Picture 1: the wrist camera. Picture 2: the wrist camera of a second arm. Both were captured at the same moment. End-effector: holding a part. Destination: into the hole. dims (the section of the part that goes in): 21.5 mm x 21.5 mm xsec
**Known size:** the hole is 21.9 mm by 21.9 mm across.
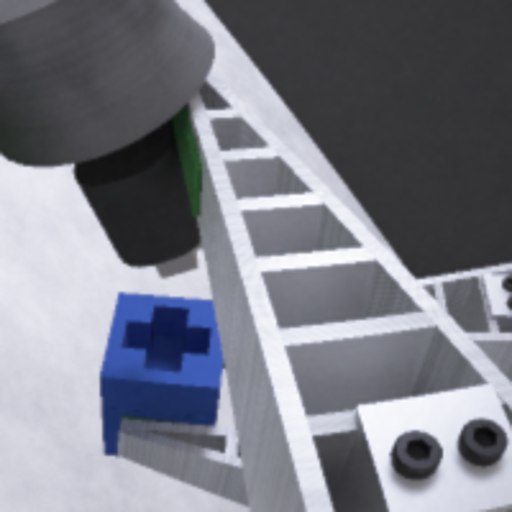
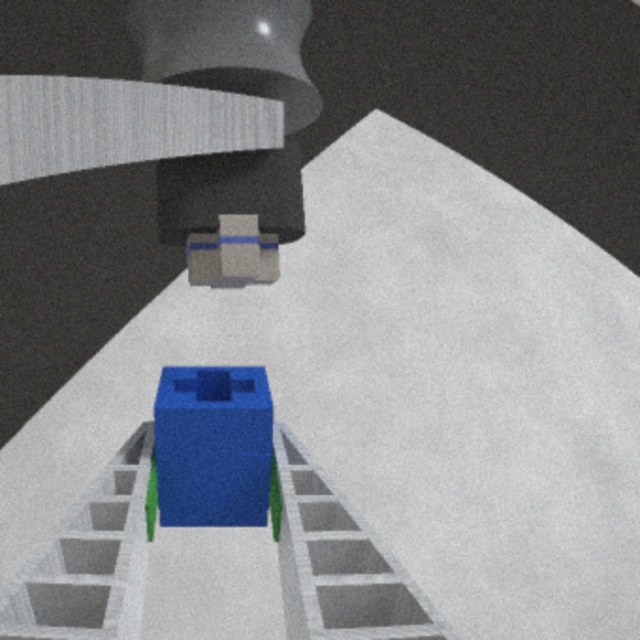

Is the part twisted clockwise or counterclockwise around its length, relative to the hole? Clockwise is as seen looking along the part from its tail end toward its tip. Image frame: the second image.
Counterclockwise
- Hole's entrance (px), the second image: [213, 385]

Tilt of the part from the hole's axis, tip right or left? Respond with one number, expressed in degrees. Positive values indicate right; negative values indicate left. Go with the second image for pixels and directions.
3

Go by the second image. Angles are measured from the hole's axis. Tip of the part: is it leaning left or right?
Right.

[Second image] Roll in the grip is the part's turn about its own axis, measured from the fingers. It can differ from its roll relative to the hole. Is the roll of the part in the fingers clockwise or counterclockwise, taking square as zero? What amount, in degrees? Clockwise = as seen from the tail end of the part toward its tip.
5° clockwise

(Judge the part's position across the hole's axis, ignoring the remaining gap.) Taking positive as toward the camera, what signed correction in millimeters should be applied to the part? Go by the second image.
-2 mm

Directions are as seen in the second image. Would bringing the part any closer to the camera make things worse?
Yes
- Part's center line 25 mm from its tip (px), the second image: [229, 187]
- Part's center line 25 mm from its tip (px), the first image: [139, 164]
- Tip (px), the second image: [233, 283]
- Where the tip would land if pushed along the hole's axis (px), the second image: [232, 387]
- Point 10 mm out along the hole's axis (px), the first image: [167, 311]
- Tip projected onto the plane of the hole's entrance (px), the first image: [176, 324]
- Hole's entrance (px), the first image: [166, 337]
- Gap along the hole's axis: 28 mm

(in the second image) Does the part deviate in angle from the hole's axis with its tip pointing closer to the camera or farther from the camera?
Closer
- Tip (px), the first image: [178, 243]

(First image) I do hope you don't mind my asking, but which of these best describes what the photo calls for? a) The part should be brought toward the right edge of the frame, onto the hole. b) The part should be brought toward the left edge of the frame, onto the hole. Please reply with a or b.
b

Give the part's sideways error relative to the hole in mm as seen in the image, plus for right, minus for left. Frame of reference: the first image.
+2 mm
